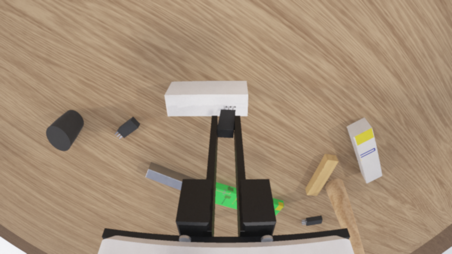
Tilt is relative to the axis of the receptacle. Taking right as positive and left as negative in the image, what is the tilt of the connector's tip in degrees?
4°
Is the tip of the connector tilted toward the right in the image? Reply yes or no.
yes
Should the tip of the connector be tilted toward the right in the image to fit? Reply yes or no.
no
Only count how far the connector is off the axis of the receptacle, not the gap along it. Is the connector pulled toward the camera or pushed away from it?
pulled
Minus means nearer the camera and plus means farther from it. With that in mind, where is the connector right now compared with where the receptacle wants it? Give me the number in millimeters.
-3 mm
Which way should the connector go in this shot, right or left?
It should go right.
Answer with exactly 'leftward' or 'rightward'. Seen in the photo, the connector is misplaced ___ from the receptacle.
leftward
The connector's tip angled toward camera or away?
toward
